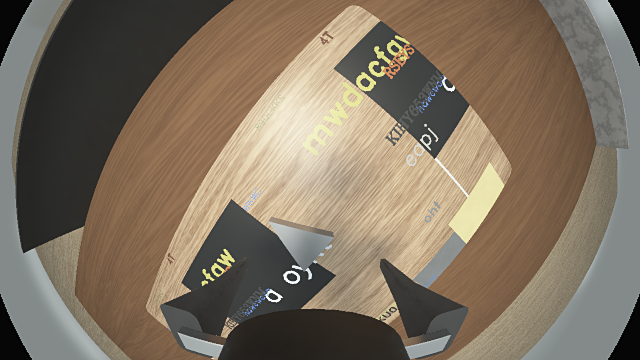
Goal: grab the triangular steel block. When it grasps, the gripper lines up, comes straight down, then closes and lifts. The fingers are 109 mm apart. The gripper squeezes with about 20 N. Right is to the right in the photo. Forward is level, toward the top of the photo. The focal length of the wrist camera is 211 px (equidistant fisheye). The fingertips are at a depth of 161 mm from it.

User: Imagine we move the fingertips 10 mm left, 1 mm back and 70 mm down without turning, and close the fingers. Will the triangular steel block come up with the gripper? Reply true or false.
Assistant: true
